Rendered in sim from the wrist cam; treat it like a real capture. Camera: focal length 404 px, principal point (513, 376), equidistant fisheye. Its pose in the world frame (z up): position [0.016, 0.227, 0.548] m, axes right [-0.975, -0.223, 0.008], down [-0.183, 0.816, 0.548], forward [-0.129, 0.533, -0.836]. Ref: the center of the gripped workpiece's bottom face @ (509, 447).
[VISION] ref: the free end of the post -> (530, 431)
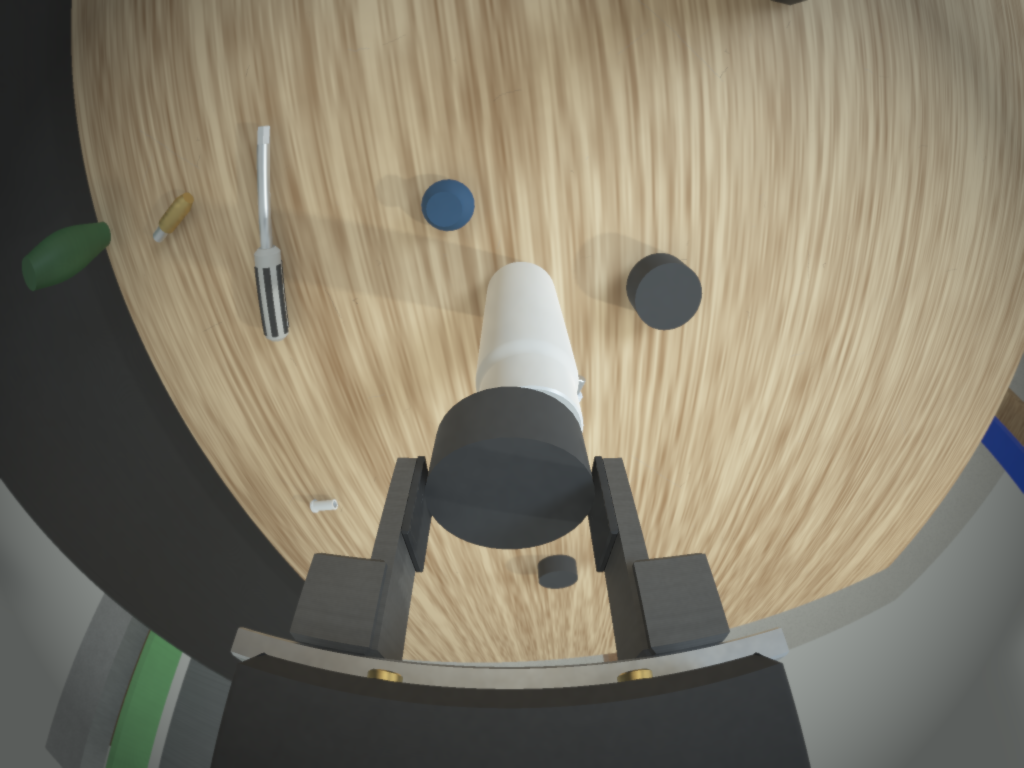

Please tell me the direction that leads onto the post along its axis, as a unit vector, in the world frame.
[0.00, 0.00, -1.00]

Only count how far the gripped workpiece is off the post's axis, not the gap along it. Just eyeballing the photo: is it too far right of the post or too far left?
It's too far left.

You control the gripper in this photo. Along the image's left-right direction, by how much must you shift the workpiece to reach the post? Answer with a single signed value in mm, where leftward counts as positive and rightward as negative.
-6 mm

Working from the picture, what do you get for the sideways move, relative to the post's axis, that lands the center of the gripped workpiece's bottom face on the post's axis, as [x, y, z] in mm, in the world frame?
[-8.2, 7.4, 0.0]

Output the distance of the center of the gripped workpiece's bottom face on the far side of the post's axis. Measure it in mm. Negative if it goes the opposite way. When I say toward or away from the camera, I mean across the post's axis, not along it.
-9

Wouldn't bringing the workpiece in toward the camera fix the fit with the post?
No

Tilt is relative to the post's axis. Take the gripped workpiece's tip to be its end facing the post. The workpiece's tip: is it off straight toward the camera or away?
Away, by 2°.

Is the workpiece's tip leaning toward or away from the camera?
It's leaning away from the camera.

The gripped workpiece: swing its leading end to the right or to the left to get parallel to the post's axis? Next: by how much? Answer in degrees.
0°

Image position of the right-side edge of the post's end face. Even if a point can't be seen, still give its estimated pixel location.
(581, 429)

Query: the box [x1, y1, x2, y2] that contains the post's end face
[478, 388, 580, 467]

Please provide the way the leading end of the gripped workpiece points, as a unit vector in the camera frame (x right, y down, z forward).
[-0.01, -0.52, 0.85]

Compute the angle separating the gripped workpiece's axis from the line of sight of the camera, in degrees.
41°

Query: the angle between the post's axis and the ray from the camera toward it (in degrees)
41°

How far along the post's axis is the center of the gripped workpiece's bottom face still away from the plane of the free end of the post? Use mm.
17 mm

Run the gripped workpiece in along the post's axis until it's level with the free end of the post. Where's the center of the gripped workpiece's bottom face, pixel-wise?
(509, 408)

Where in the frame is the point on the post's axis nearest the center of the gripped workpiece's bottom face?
(532, 471)

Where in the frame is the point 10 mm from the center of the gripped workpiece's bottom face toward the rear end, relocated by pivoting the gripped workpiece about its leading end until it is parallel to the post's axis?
(509, 475)
